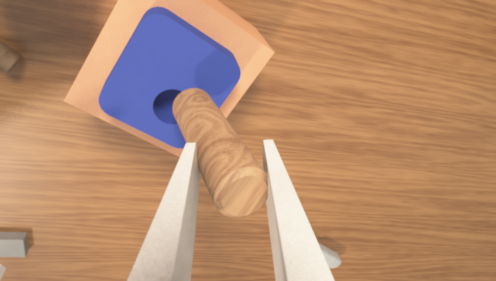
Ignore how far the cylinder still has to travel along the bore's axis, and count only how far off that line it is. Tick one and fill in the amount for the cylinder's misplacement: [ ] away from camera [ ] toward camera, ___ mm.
Toward camera, 5.9 mm
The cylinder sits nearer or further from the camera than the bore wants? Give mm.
Nearer, 5.9 mm.
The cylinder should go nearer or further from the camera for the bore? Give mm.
Further, 5.9 mm.
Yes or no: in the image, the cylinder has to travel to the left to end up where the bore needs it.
Yes
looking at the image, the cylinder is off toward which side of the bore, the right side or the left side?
the right side
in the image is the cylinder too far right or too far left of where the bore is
too far right
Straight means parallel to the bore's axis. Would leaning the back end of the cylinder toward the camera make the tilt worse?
Yes
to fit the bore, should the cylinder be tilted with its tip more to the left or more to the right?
right
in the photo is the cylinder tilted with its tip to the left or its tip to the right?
left
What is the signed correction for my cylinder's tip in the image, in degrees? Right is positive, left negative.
10°
